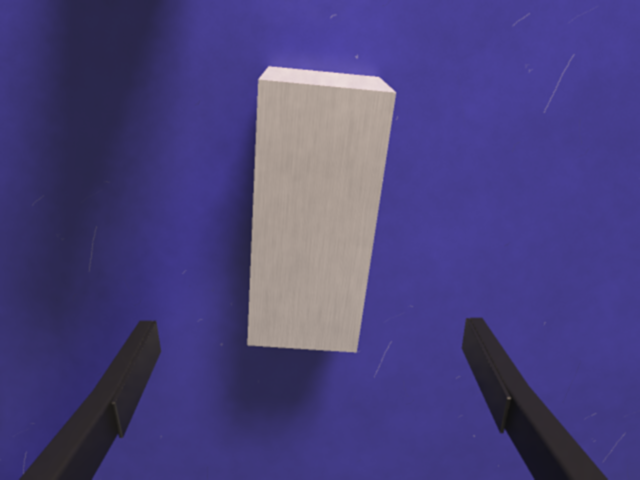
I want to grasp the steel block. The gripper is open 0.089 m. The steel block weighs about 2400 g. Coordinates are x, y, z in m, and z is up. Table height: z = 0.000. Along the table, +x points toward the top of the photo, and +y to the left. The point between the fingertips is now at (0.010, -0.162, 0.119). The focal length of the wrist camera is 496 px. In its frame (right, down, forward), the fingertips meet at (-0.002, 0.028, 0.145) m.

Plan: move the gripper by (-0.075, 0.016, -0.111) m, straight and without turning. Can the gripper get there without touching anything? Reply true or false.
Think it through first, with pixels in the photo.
Path of the gripper's tip: (312, 334) to (282, 330)
Height above the table: 0.119 m to 0.008 m
Nothing is in the way.
Answer: true
